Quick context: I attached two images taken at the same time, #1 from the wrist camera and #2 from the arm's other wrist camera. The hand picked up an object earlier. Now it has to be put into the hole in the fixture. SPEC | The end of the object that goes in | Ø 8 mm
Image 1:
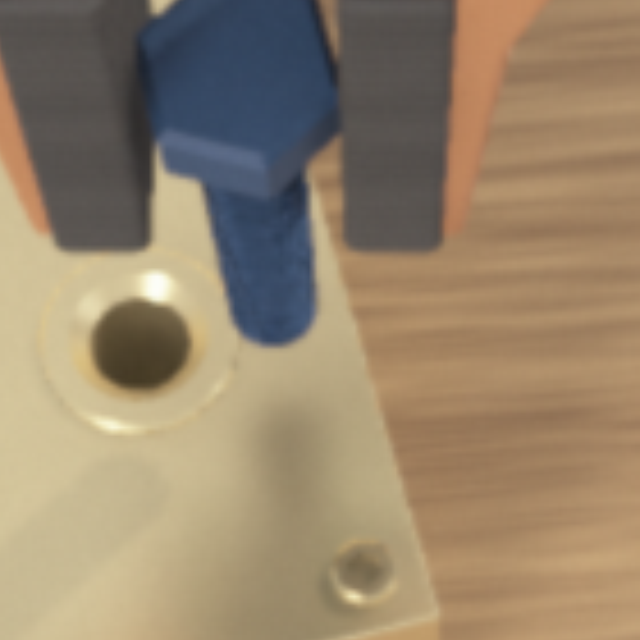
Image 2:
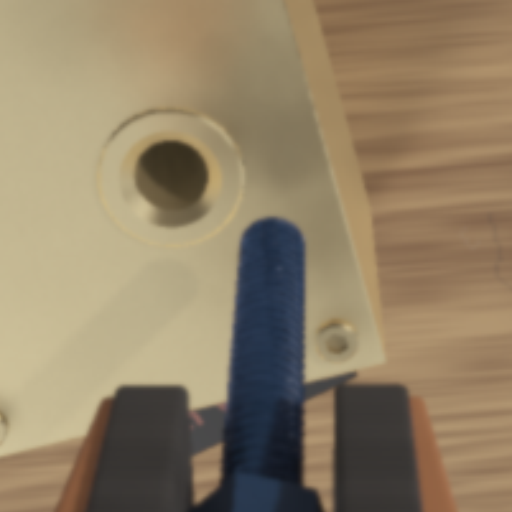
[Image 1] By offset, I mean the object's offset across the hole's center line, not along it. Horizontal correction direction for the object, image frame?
left
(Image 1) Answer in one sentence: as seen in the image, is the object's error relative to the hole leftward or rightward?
Its error is rightward.
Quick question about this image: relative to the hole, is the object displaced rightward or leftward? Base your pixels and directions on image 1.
It's displaced rightward.
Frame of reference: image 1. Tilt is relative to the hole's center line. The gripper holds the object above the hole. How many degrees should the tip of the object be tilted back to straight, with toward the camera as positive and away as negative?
+8°
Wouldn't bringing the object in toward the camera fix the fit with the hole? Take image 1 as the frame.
No
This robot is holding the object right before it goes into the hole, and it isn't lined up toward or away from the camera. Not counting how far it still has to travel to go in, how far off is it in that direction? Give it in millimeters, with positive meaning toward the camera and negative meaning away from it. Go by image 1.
+5.4 mm
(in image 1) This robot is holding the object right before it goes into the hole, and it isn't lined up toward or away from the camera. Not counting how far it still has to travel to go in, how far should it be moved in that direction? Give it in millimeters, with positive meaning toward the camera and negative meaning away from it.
-5.4 mm
